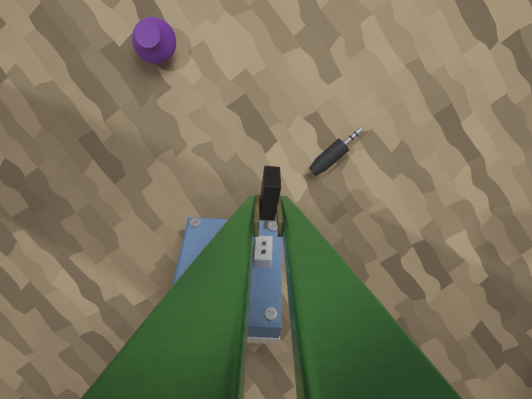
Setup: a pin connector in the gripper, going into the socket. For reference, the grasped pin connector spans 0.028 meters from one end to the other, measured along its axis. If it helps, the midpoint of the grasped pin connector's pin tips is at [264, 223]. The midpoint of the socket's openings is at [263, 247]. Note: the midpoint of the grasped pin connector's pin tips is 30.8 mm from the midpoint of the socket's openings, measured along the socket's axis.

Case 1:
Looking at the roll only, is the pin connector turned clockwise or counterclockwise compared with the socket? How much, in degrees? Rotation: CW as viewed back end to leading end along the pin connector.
2 degrees counterclockwise
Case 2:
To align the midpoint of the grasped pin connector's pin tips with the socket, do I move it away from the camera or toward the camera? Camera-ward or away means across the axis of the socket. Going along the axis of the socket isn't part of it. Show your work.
Leading end at [264, 223], socket at [263, 247]
Gap along the axis ≈ 30.8 mm
Pushed straight in, it lands at [262, 256]
Its miss has a component of 9.2 px toward the camera
Scale that way ≈ 1.71 px/mm
Offset = 9.2 / 1.71 = 5.4 mm
So: away
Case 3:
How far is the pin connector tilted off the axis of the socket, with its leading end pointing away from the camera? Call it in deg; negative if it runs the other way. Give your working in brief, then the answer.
If it were straight, the pin connector would be seen about 34° from end-on
It's seen about 38° from end-on
Its back end leans 38 - 34 = 4° away from the camera, so its leading end points toward the camera
So: -4
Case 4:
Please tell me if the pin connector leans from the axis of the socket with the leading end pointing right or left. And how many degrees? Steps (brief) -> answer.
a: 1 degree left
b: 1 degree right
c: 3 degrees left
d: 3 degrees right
Leading end at [264, 223]
20 mm back along its center line: [270, 191]
If it were straight, that would be at [266, 193]
The difference has a component of 3.1 px right
At about 2.6 px/mm, that's 3.1 / 2.6 = 1.2 mm
Its back end leans asin(1.2 / 20) = 3° that way, so its leading end points left
So: c
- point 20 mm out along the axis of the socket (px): [265, 226]
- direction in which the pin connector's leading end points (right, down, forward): [-0.10, 0.67, 0.73]
